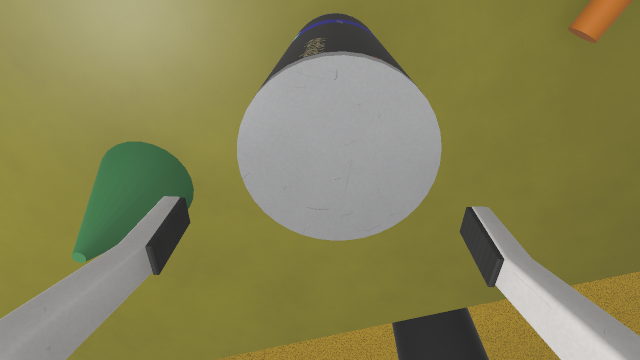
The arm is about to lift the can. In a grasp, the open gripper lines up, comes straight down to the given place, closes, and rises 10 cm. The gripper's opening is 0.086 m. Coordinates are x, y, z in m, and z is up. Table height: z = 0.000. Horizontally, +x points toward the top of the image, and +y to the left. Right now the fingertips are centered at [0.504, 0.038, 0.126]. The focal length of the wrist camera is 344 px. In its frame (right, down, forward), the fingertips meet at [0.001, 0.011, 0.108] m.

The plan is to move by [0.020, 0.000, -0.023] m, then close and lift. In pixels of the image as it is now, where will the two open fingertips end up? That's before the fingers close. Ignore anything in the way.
[201, 123] and [451, 131]

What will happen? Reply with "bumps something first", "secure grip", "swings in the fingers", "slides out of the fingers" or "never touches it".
secure grip
